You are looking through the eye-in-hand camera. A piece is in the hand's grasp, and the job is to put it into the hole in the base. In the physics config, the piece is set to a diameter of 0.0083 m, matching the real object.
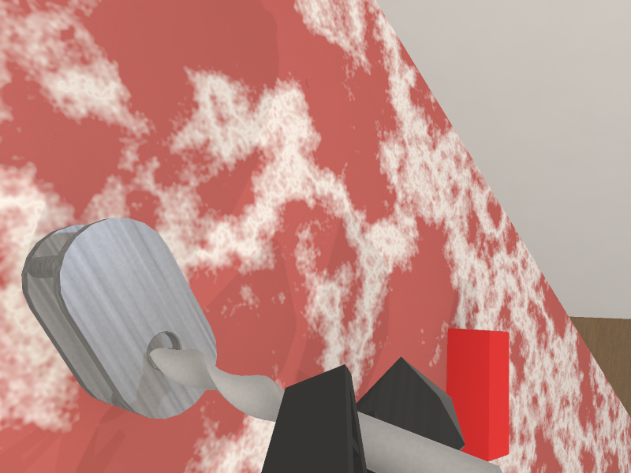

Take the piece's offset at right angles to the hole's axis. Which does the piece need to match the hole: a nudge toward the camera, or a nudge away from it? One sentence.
It needs a nudge away from the camera.
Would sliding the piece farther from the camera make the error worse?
No
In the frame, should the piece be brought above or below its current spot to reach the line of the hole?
Above
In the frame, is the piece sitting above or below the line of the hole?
Below
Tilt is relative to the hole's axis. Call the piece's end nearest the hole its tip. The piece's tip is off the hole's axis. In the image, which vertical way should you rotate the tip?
Down
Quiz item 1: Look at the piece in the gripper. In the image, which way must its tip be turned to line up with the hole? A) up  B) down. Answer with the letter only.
B
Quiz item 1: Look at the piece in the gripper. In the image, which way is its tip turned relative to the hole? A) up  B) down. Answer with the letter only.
A
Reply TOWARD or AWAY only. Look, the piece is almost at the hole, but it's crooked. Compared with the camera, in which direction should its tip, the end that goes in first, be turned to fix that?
AWAY
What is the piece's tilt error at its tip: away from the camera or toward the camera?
The tip is off by 12° toward the camera.
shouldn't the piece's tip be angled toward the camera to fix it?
no
